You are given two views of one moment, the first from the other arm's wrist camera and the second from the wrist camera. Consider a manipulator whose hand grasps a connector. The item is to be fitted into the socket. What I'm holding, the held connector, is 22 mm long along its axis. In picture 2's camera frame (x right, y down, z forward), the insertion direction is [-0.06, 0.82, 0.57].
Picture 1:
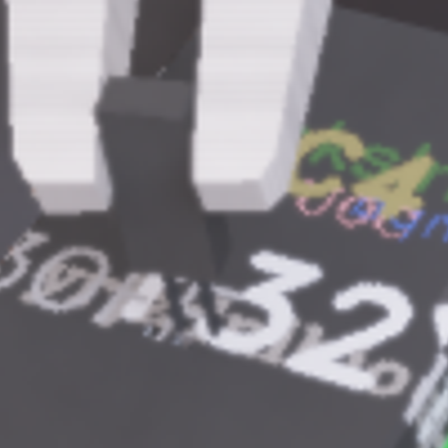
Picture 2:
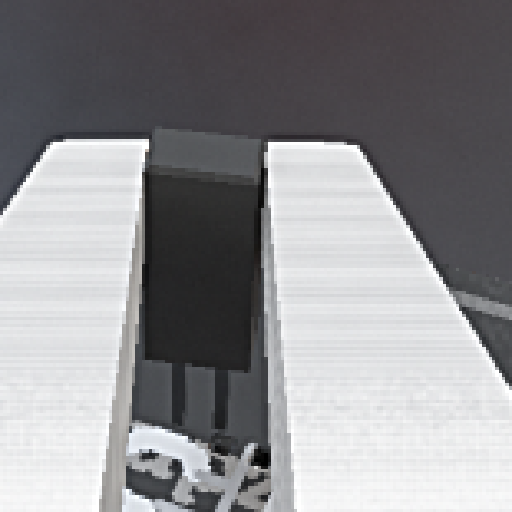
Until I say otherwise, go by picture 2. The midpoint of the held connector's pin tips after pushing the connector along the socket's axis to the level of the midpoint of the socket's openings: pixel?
(199, 437)
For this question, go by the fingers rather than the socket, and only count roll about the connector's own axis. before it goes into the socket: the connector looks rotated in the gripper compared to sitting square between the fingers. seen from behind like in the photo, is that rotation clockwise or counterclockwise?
clockwise
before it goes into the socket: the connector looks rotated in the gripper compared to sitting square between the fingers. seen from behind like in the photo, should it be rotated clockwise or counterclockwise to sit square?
counterclockwise
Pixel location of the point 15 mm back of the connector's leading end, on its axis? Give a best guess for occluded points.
(203, 244)
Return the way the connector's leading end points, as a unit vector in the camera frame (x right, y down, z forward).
[-0.06, 0.82, 0.57]
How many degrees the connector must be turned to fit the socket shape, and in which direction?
13° clockwise
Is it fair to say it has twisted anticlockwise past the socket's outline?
Yes
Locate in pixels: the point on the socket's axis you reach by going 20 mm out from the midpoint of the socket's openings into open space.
(251, 209)
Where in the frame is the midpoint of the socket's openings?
(241, 451)
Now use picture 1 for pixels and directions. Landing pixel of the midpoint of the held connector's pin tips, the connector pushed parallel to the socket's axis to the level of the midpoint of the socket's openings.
(201, 344)
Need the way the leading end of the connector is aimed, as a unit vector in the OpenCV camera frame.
[0.03, 0.66, 0.75]
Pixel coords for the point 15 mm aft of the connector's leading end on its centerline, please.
(162, 173)
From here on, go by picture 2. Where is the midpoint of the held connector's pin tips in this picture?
(199, 422)
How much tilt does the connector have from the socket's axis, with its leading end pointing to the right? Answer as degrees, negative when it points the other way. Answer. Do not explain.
0
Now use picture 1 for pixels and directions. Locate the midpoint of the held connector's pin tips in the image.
(198, 331)
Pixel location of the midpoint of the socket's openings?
(168, 334)
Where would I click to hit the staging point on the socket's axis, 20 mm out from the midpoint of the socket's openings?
(117, 120)
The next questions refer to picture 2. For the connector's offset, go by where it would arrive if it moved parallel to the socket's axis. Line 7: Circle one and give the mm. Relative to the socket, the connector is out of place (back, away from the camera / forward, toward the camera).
Back, away from the camera, 1 mm
